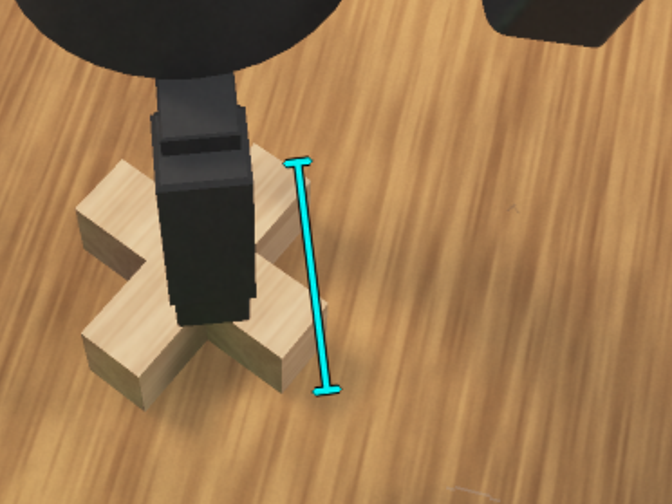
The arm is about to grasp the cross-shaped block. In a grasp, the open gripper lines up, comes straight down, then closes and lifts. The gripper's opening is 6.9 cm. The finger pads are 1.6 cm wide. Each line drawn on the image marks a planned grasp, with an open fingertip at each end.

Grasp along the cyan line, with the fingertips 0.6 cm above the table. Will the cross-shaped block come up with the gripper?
No.
